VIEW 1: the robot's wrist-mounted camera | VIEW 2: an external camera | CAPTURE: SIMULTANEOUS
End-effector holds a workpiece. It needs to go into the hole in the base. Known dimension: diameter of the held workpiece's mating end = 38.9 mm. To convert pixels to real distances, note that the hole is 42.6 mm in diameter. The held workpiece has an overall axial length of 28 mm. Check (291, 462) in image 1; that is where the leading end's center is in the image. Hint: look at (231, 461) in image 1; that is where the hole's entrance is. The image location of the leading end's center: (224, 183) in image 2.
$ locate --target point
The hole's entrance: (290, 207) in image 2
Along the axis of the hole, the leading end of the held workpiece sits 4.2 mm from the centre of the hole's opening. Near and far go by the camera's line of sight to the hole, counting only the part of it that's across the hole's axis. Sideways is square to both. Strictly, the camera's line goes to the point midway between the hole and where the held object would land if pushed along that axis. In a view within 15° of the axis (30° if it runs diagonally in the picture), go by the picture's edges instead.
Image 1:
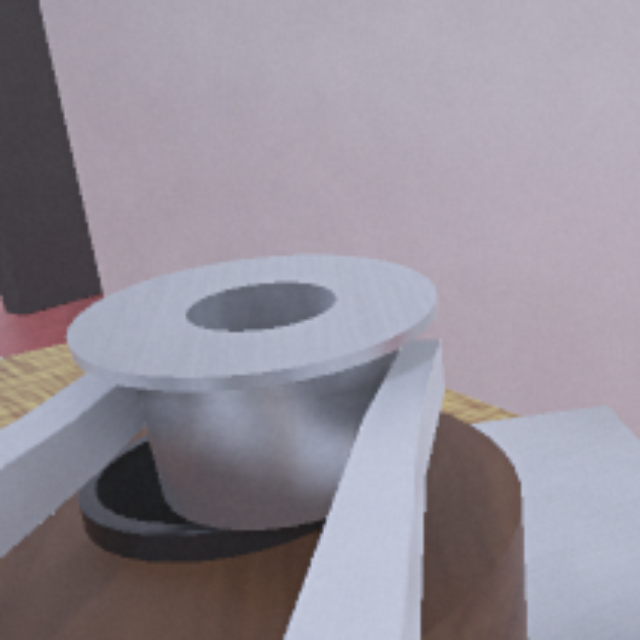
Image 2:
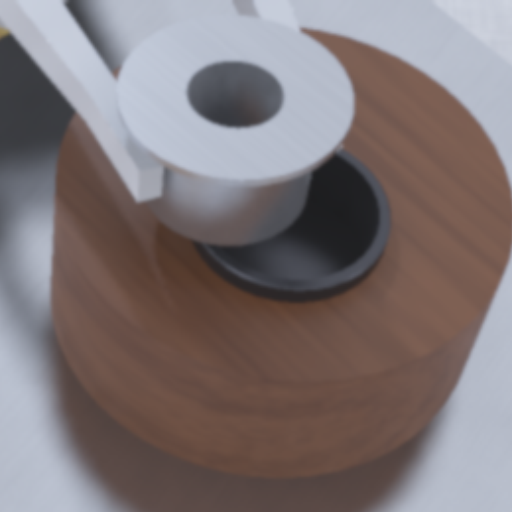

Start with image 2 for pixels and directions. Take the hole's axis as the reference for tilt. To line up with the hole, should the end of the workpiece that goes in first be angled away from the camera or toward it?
away

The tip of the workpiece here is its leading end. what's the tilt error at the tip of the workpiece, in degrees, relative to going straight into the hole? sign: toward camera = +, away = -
+3°

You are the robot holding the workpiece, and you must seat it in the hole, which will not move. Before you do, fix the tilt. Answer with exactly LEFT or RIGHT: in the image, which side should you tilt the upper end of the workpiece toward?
RIGHT

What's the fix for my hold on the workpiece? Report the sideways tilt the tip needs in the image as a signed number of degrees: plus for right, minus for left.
-2°

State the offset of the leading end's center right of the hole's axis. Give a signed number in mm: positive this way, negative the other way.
-16.4

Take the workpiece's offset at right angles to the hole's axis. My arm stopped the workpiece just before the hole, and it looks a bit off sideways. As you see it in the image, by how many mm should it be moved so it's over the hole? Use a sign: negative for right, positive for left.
-16.4 mm
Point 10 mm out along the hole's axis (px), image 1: (222, 410)
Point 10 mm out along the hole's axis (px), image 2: (297, 179)
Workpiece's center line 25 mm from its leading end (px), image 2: (234, 103)
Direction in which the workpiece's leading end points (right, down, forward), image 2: [-0.02, 0.57, 0.82]
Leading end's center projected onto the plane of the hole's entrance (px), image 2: (221, 195)
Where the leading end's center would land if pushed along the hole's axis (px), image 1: (294, 484)

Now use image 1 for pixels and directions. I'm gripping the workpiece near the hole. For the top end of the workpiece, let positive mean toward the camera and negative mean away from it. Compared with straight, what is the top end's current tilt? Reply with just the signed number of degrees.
4

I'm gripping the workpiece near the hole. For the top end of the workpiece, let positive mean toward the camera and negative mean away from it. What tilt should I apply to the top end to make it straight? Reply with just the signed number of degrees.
-4

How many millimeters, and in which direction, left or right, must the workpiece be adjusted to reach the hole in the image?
9.3 mm, left

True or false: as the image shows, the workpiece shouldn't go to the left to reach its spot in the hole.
False
